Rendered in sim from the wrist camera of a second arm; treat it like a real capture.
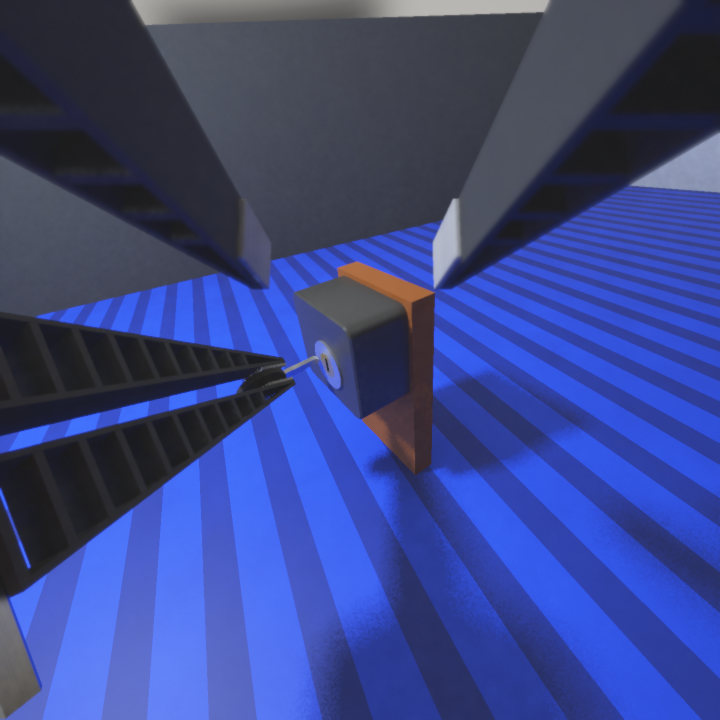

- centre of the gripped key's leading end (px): (318, 359)
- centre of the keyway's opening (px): (327, 365)
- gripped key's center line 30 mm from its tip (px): (270, 382)
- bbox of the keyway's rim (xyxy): [324, 357, 329, 373]
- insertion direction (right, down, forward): [0.83, -0.39, 0.40]
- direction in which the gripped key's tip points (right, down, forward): [0.77, -0.41, 0.48]
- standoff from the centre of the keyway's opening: 0.03 cm
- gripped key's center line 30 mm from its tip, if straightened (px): (268, 380)
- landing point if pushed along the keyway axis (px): (318, 358)
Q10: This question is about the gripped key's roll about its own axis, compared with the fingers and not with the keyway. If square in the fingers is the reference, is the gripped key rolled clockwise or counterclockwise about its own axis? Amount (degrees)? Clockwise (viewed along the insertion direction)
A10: Unclear from this view: probably between 13° counterclockwise and 45° counterclockwise. A closer look or another angle would help.
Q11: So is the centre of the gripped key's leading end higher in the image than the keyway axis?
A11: yes
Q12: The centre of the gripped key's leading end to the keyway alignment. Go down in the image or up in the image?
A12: down
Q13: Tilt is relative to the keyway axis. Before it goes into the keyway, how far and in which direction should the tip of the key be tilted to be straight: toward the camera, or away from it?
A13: 6° toward the camera
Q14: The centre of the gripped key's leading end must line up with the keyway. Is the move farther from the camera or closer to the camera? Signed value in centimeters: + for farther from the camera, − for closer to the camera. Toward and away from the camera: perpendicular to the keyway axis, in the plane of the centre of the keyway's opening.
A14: -1.00
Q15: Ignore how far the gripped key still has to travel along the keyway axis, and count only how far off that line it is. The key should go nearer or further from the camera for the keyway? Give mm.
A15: Nearer, 10.0 mm.
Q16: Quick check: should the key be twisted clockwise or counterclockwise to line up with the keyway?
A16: counterclockwise
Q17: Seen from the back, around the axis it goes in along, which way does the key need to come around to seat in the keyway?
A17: Counterclockwise
